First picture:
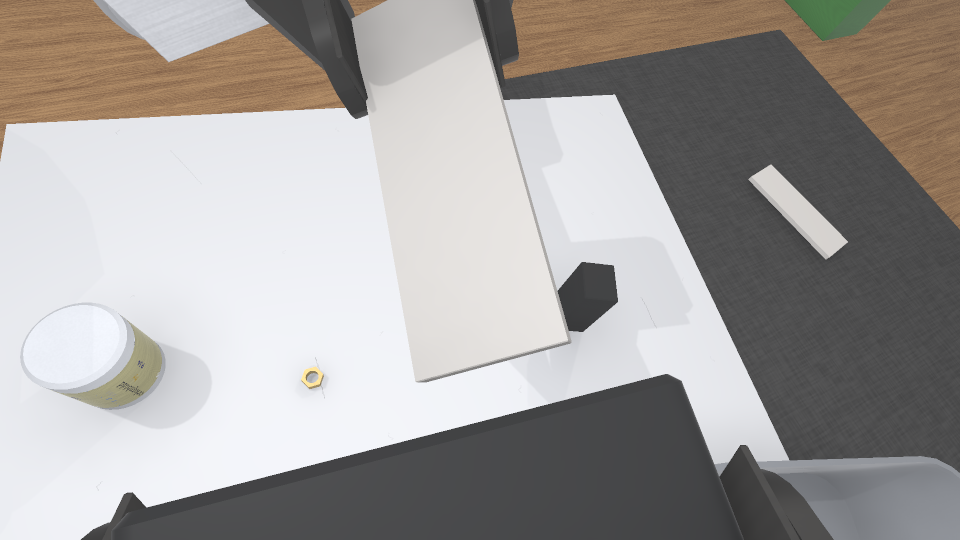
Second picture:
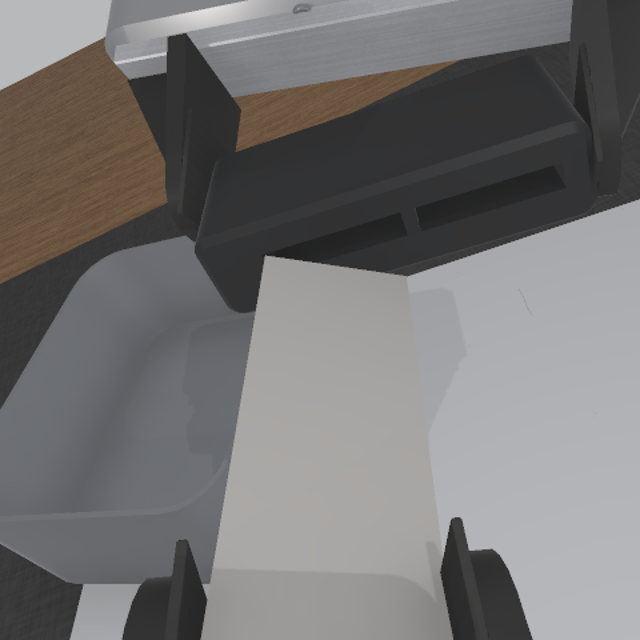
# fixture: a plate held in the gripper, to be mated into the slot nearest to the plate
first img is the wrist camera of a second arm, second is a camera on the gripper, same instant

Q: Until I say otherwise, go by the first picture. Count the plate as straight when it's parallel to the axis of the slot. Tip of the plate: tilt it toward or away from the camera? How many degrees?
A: Toward, 2°
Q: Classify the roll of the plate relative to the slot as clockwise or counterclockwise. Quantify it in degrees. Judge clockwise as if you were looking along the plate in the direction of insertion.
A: Clockwise, 29°
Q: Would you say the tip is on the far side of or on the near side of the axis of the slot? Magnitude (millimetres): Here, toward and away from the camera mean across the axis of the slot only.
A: Far side, 0.1 mm
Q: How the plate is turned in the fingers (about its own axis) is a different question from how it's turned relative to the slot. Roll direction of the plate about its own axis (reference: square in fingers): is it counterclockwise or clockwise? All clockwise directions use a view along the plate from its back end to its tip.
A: Clockwise
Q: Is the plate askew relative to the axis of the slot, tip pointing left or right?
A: Left
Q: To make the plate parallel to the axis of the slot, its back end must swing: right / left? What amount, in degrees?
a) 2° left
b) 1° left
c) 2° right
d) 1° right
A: a
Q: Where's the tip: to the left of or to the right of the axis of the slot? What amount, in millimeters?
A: Right, 0.1 mm
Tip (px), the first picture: (492, 363)
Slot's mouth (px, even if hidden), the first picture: (505, 418)
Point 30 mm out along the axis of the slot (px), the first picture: (462, 252)
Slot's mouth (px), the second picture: (334, 245)
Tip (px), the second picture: (335, 273)
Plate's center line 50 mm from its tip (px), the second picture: (331, 499)
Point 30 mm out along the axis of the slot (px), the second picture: (339, 349)
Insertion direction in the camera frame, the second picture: [-0.06, -0.63, 0.78]
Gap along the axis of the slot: 9.1 mm
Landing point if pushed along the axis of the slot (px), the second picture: (334, 245)
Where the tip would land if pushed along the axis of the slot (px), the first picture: (506, 417)
